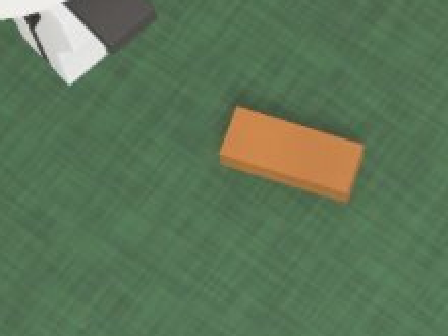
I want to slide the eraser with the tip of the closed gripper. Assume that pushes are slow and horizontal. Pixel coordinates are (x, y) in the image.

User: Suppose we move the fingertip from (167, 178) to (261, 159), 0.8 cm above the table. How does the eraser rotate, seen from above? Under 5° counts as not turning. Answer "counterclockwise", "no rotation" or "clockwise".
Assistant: clockwise
